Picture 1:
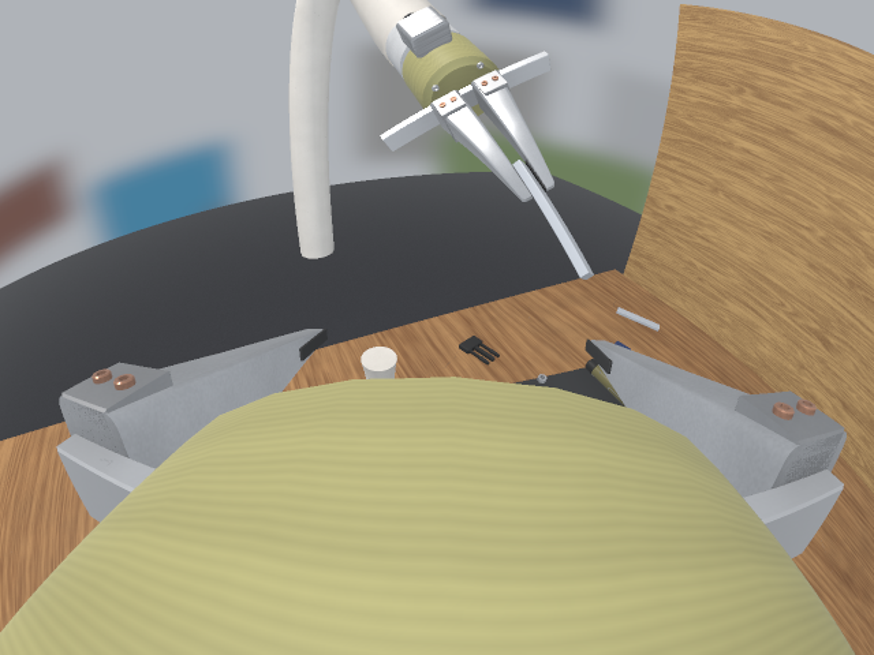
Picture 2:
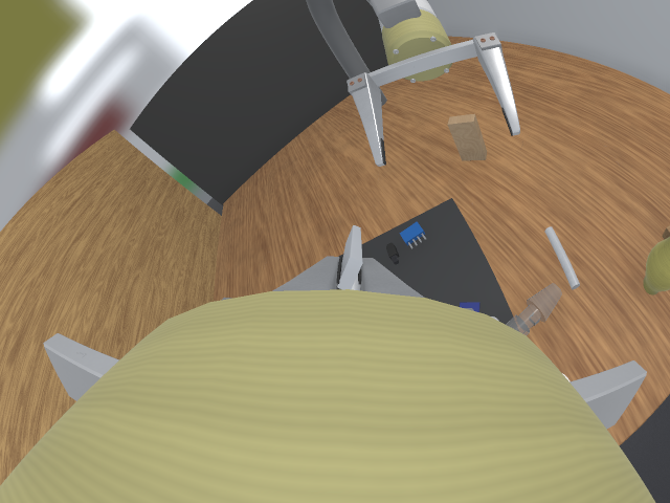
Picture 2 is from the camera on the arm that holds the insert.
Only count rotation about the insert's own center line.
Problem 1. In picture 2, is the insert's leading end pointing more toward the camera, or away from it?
Away
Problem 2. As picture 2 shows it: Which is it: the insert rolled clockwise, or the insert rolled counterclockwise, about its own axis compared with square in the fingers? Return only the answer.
Clockwise
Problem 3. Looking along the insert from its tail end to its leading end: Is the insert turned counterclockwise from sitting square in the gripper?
No
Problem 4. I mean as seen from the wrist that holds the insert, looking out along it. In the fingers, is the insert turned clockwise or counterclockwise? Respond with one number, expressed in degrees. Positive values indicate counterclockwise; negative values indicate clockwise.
-20
